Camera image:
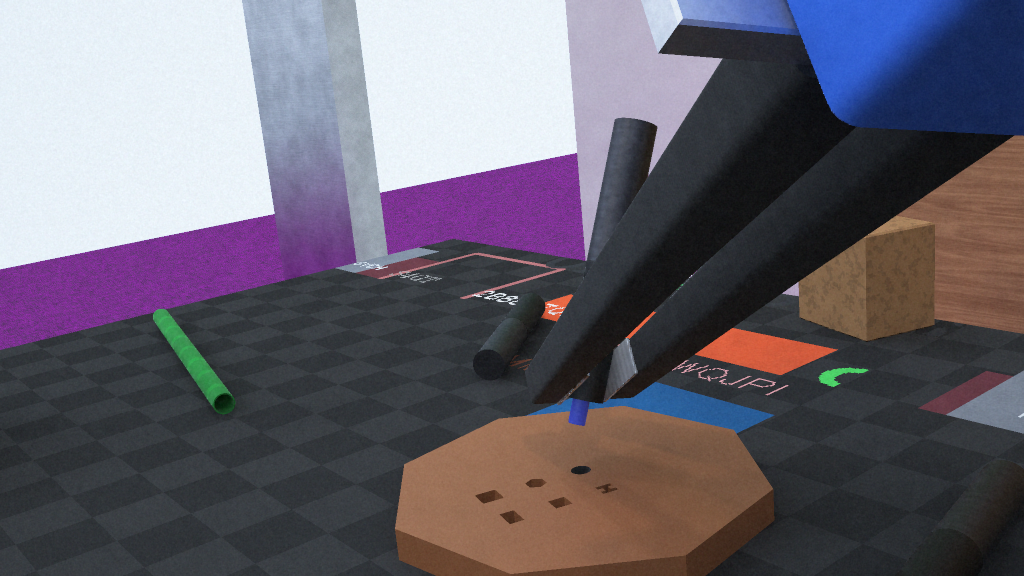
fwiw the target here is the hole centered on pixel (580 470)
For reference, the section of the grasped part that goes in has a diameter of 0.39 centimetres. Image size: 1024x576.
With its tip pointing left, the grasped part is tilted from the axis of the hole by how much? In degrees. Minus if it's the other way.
16.1

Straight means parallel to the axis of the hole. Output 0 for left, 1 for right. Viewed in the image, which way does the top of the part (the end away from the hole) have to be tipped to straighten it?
0

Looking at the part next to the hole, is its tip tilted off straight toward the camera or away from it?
Its tip is tilted off toward the camera.

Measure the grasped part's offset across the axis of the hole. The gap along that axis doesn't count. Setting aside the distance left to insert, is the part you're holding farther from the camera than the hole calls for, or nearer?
Farther

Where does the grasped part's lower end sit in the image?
x=576, y=424

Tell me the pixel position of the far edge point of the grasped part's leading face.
x=575, y=423

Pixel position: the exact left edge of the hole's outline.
x=570, y=470

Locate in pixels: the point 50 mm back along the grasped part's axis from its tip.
x=618, y=209

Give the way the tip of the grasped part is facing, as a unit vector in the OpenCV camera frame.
[-0.20, 0.98, -0.04]

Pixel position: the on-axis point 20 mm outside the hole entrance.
x=573, y=385

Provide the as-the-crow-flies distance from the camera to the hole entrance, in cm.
23.3 cm

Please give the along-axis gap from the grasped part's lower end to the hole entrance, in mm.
7.8 mm

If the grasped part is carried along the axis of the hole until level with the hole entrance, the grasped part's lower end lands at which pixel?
x=579, y=456

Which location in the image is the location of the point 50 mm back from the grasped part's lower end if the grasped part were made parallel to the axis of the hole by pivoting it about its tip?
x=558, y=207
